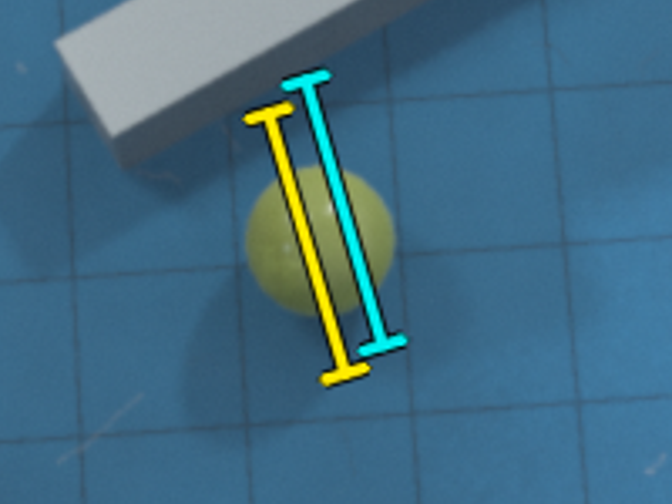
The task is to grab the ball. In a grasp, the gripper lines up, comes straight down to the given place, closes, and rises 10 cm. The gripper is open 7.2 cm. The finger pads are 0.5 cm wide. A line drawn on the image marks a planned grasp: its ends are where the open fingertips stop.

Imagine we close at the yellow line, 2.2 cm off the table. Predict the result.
It's held firmly, and lifts cleanly.
